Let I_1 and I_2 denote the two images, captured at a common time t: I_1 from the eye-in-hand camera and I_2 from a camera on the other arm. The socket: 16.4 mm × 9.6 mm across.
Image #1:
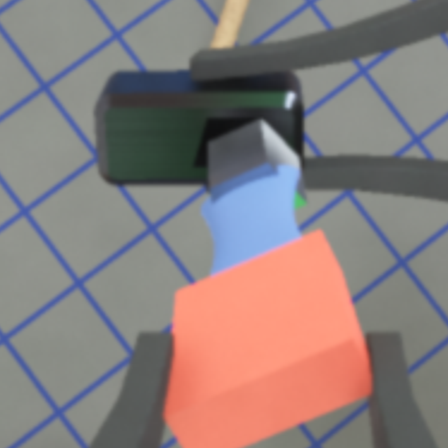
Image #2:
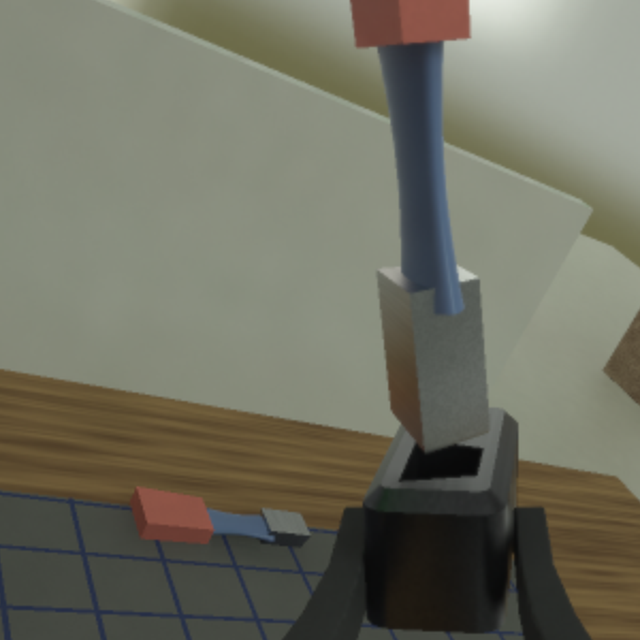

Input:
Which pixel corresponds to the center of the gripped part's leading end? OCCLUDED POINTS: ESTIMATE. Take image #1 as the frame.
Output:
[245, 151]

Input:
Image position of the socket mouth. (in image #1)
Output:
[236, 142]

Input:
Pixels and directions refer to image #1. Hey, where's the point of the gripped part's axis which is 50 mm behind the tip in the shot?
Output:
[260, 293]

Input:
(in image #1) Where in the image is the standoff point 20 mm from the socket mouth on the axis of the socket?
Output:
[234, 180]

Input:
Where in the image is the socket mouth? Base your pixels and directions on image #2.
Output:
[444, 460]

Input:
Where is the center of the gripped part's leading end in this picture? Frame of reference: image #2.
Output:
[442, 426]

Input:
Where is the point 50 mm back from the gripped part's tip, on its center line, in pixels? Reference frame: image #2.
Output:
[406, 12]

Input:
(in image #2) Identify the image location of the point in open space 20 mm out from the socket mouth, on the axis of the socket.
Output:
[443, 311]

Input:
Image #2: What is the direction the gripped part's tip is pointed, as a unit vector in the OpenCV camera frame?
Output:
[0.07, 0.94, 0.32]

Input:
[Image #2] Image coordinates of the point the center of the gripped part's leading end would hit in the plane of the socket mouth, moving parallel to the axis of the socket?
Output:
[442, 464]

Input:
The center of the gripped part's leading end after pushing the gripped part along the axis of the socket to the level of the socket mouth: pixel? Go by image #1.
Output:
[246, 142]

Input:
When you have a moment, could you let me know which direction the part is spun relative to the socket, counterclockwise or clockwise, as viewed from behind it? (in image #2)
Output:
Counterclockwise

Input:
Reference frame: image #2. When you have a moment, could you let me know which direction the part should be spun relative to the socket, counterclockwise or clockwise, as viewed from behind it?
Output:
Clockwise

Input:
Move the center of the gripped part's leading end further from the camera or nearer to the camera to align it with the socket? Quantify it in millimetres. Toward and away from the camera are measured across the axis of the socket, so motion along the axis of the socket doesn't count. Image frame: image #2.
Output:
Further, 1.7 mm

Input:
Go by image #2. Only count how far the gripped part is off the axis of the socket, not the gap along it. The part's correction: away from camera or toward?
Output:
Away from the camera.

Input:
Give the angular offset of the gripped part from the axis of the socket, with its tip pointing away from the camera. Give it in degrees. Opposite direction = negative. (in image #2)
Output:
2.5

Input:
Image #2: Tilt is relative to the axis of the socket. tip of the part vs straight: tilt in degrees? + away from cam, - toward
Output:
+2.5°

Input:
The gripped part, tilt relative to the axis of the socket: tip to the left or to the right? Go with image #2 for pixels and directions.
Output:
Right
